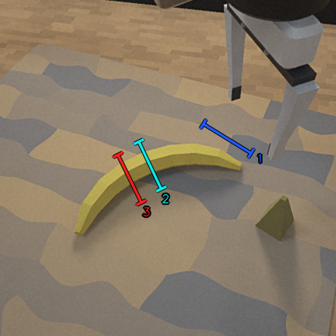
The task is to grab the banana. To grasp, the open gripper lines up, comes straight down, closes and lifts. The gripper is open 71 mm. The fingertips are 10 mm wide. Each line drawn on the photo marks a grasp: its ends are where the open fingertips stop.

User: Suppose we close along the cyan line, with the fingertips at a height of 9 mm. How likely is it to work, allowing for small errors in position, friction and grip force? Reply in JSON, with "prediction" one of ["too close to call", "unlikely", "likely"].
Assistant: {"prediction": "likely"}
